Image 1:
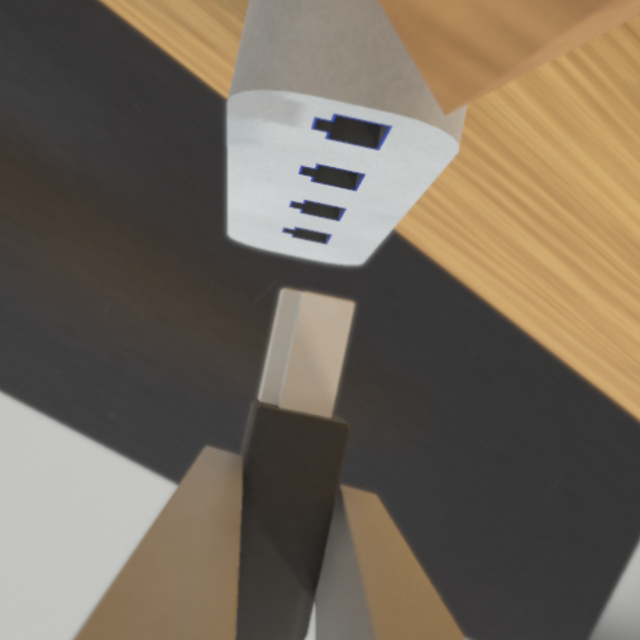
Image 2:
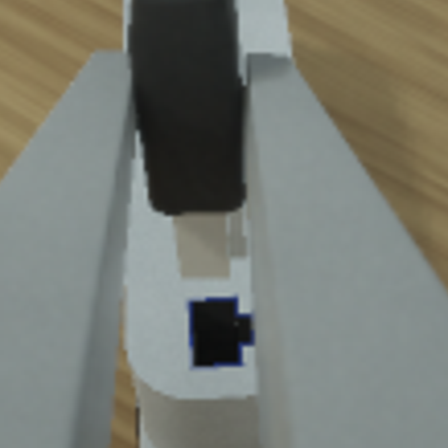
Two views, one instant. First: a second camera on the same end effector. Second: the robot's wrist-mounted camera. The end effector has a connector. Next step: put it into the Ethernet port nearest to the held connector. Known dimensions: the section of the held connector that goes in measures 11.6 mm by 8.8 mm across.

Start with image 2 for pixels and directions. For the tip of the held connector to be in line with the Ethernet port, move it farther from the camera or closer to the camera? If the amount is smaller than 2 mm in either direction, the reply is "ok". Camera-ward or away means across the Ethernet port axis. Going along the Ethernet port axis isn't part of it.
ok
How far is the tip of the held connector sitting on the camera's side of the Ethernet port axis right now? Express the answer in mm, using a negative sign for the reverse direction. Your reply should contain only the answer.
0.0
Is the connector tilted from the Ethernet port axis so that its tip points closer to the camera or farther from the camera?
closer
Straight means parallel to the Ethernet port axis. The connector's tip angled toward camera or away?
toward
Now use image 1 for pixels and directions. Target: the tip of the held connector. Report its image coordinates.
(323,296)
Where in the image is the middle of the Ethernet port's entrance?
(357,132)
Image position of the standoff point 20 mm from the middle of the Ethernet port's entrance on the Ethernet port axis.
(327,279)
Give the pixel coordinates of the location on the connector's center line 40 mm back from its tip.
(260,600)
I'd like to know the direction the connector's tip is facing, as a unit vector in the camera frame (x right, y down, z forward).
[0.20, -0.98, 0.02]
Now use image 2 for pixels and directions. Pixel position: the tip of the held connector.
(206,247)
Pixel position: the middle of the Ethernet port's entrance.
(214,332)
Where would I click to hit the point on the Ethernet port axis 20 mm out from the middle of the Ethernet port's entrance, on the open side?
(207,257)
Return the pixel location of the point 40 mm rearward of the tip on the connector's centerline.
(183,19)
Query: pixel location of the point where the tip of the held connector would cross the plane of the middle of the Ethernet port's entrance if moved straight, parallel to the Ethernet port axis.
(215,332)
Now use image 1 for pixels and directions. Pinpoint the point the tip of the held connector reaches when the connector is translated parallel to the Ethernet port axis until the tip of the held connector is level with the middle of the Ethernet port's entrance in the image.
(357,132)
